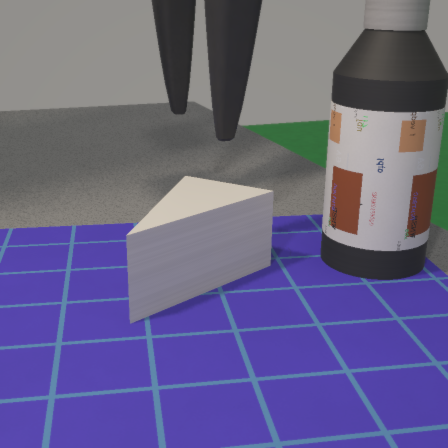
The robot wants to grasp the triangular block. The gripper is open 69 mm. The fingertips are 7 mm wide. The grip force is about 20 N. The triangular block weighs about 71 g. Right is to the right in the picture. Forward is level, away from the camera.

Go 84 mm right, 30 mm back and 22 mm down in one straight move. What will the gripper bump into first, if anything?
The bottle
